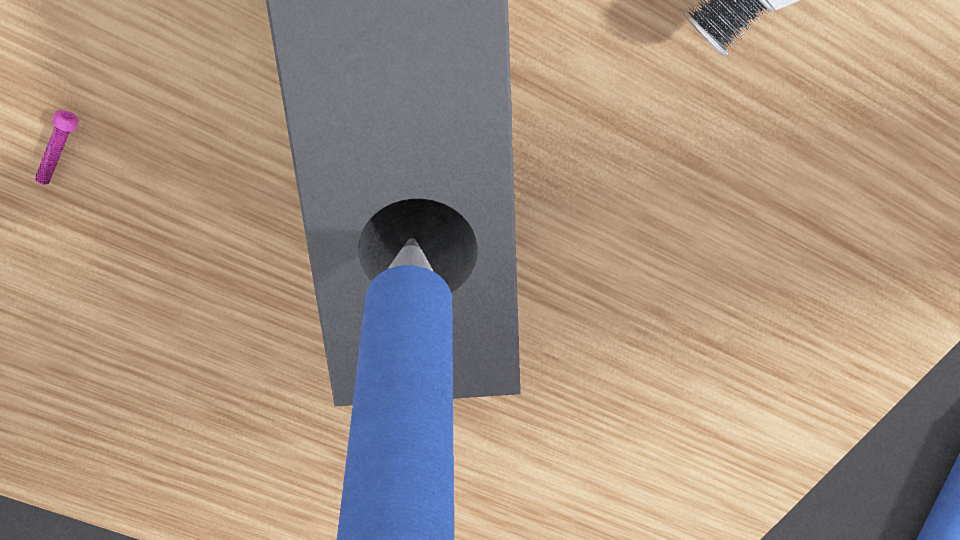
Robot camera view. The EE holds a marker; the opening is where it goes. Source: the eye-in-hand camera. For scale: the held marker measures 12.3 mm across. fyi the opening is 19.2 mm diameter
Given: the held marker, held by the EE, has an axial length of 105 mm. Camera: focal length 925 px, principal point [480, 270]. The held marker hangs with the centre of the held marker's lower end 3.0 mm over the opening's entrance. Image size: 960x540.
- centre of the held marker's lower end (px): [412, 241]
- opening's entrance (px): [418, 251]
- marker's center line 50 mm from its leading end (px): [398, 487]
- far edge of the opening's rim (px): [416, 301]
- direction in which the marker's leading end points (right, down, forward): [-0.03, -0.57, 0.82]
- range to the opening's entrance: 14.9 cm
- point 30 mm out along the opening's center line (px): [415, 366]
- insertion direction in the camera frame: [-0.04, -0.52, 0.85]
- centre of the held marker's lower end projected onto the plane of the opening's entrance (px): [412, 232]
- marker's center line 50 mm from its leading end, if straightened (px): [404, 469]

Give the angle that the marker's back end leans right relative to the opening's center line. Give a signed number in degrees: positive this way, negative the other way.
-1

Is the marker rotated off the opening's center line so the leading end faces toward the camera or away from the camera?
toward

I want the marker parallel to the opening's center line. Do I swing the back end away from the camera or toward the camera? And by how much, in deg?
toward, 3°

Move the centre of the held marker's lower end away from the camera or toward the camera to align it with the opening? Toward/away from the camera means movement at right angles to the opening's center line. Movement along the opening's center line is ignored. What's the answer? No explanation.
away

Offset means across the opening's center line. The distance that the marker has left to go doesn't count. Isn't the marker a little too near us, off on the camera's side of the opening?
Yes
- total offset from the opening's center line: 4 mm
